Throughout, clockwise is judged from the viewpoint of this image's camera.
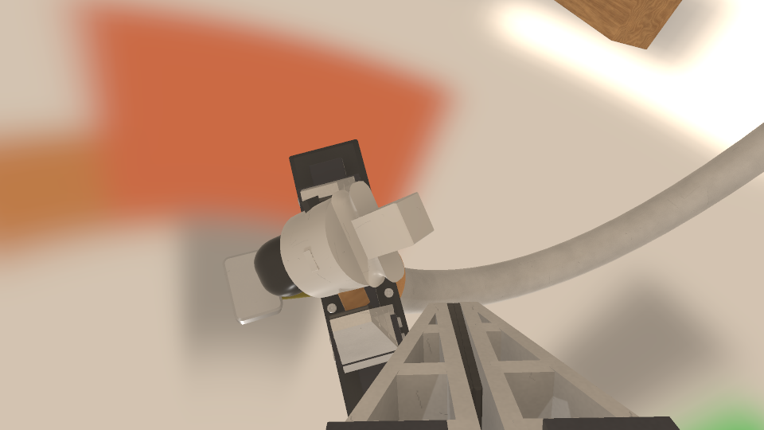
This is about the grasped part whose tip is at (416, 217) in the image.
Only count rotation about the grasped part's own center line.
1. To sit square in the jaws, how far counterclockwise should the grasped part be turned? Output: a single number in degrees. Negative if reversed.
-17
